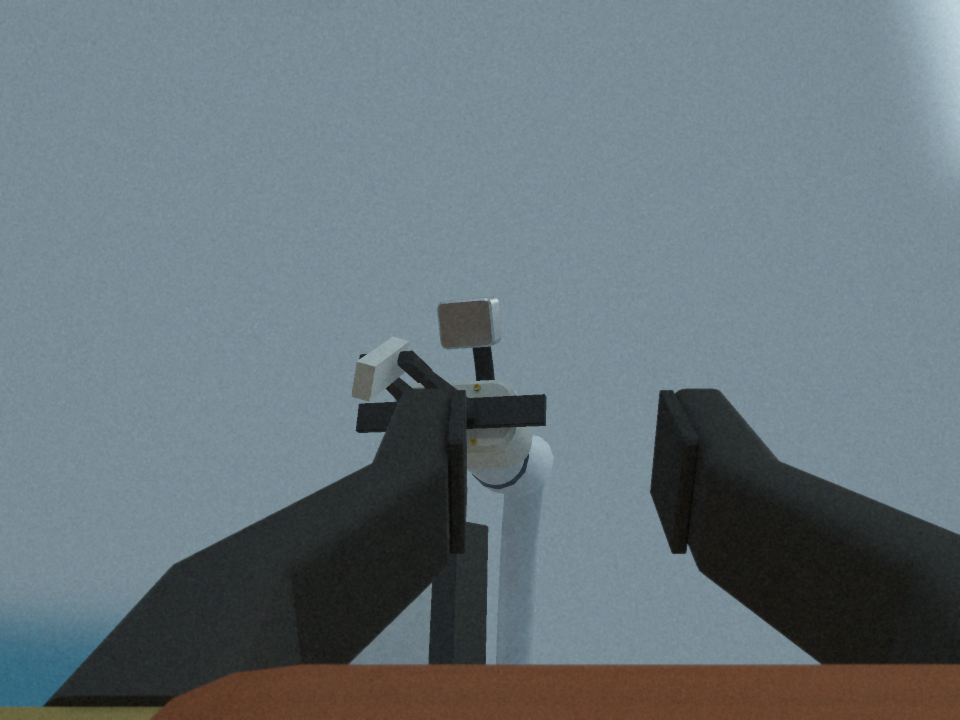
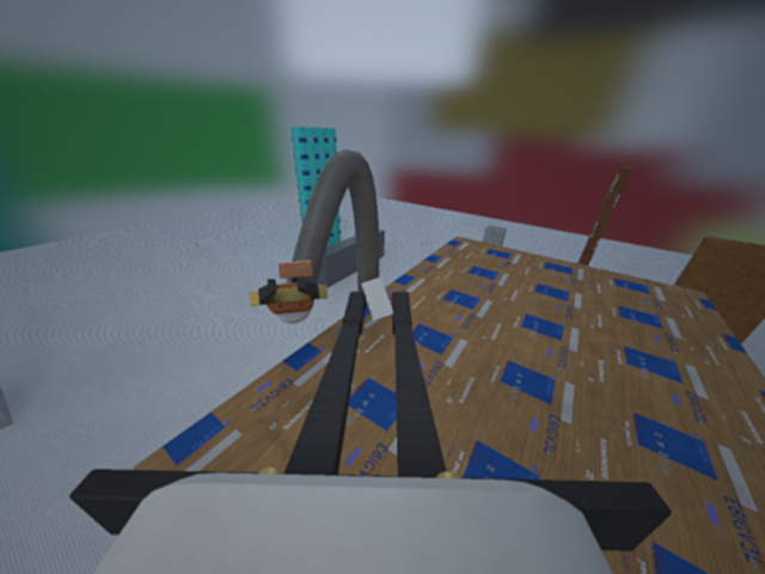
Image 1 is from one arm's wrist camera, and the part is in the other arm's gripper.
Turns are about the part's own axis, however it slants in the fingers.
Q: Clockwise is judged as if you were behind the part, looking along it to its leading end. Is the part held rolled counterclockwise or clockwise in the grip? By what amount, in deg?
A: Counterclockwise, 20°

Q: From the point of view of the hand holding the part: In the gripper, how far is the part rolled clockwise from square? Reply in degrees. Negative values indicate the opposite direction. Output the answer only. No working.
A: -20

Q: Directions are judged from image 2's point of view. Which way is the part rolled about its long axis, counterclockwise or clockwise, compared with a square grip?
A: Counterclockwise

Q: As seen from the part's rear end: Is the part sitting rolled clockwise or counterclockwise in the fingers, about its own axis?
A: Counterclockwise
